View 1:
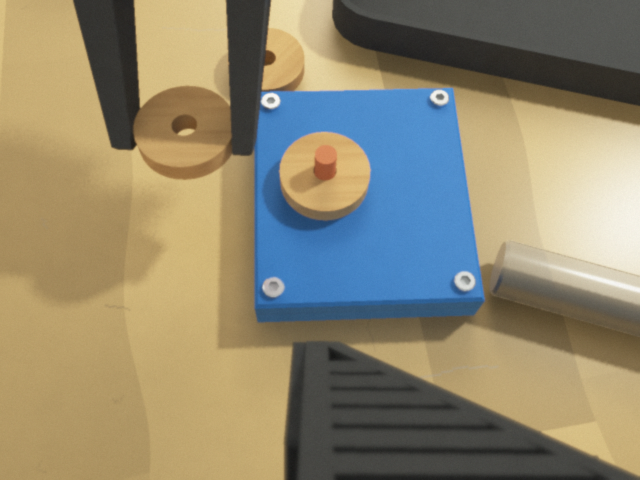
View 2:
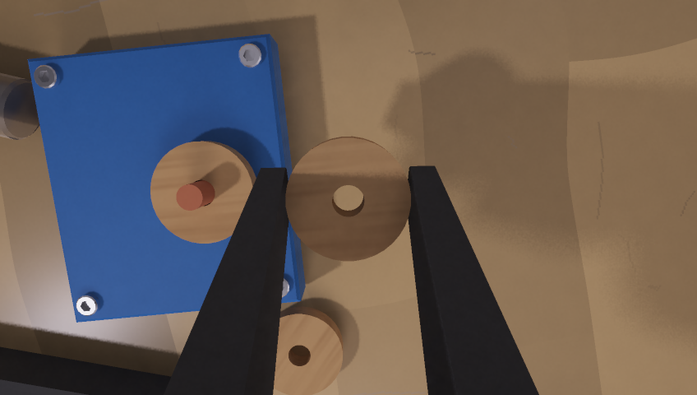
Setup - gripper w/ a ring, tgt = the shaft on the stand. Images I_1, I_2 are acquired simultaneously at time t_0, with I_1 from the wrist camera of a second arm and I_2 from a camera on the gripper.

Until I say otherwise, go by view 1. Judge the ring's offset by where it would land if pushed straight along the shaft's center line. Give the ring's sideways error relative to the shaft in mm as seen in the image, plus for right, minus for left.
-37.9 mm
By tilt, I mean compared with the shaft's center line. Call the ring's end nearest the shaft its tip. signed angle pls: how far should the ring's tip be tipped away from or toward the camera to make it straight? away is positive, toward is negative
+3°
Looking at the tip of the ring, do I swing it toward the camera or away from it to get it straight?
Away
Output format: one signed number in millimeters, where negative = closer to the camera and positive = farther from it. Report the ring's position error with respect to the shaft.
6.3
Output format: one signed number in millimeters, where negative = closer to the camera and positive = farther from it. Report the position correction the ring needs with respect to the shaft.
-6.3
